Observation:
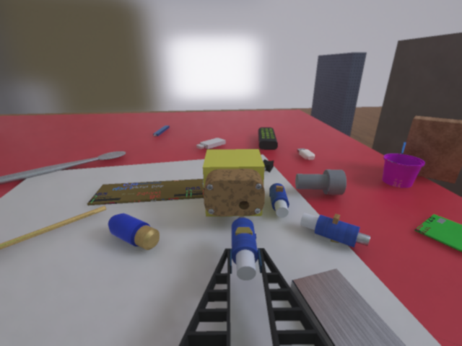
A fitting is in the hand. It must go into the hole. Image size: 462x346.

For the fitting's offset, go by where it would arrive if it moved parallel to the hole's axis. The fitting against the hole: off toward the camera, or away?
away
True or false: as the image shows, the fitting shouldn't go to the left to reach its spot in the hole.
True
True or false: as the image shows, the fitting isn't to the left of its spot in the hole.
False
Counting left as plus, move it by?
-3 mm
